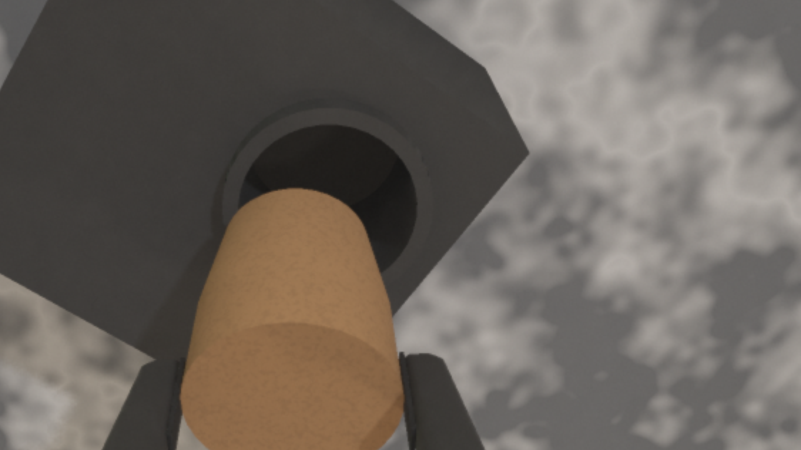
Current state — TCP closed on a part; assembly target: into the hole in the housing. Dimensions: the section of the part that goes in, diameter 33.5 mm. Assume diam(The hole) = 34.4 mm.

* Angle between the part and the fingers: 13 deg
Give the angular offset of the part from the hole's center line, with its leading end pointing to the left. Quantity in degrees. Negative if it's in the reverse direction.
-1
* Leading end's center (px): (296, 248)
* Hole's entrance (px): (327, 211)
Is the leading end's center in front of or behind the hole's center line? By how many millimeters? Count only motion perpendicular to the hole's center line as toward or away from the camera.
Behind, 3.1 mm
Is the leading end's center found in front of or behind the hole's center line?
Behind
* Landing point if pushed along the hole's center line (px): (296, 227)
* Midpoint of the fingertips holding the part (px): (292, 366)
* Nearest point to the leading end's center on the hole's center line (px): (328, 232)
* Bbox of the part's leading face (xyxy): [224, 188, 368, 303]
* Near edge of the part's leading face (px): (293, 188)
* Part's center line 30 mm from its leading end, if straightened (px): (295, 329)
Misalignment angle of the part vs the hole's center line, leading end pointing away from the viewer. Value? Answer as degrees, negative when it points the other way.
-13
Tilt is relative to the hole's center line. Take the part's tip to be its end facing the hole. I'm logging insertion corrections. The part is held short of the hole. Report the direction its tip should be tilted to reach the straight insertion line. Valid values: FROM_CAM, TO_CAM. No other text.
FROM_CAM
